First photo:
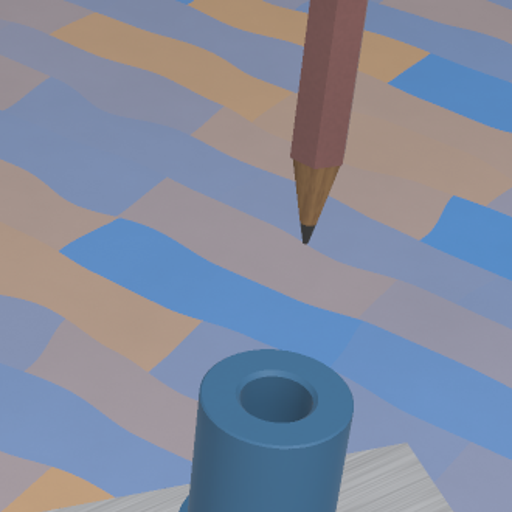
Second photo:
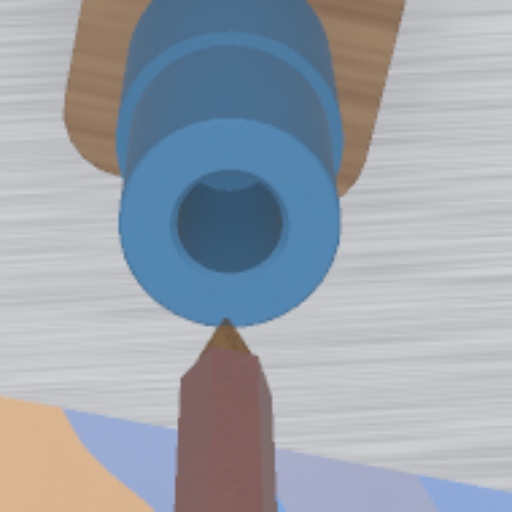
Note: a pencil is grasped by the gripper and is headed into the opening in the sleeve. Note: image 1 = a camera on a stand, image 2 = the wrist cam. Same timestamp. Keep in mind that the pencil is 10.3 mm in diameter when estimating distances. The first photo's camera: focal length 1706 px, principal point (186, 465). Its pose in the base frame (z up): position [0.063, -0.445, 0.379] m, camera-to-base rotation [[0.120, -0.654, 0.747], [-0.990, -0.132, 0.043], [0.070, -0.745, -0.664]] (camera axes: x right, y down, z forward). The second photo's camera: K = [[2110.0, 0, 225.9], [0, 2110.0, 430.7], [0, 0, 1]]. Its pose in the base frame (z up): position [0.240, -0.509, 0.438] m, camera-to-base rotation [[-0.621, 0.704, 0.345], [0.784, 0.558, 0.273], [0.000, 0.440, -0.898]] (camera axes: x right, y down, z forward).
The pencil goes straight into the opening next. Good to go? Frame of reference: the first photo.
Yes. It's lined up and straight, so slide it straight in.
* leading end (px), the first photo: (305, 242)
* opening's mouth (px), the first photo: (276, 395)
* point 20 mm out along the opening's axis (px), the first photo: (288, 311)
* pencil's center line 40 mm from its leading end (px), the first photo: (334, 36)
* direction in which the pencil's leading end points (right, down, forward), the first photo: [-0.07, 0.74, 0.66]
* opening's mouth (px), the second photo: (229, 226)
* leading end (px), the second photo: (226, 322)
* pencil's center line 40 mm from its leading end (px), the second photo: (226, 478)
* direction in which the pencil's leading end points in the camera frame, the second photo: [0.00, -0.44, 0.90]
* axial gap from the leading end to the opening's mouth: 36 mm
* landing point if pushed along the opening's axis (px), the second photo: (226, 215)
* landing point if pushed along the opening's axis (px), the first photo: (283, 399)
